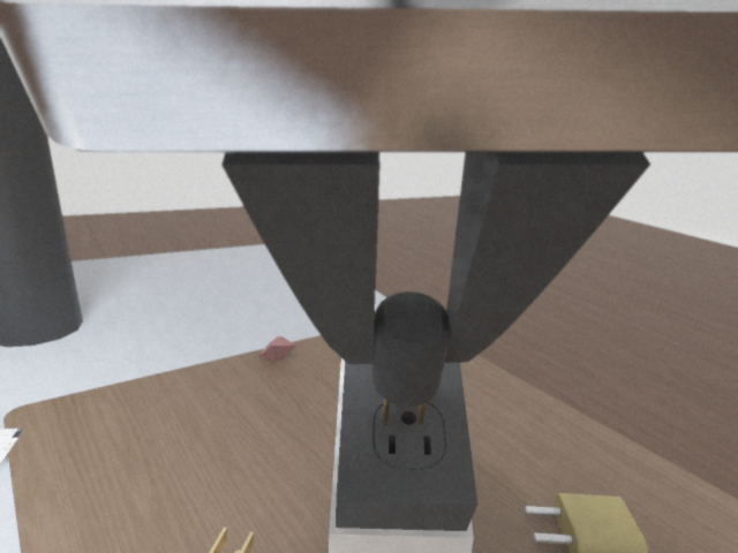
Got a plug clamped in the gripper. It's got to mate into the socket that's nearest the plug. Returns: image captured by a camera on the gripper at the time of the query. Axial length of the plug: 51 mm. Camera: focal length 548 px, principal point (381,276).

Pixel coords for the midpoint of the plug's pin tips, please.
(401,405)

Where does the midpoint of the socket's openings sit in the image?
(409,432)

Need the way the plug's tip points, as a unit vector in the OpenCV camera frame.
[-0.04, 0.71, 0.71]

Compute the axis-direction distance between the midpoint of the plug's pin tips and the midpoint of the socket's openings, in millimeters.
2 mm

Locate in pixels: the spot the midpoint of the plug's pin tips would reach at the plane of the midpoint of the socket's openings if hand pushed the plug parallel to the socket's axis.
(401,408)

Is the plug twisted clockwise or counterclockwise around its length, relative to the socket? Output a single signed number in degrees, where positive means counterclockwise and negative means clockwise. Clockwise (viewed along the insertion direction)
2

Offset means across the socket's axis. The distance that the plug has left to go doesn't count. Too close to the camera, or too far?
Too far.

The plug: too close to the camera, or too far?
Too far

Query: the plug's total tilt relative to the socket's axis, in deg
2°

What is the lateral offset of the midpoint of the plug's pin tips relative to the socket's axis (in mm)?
10 mm
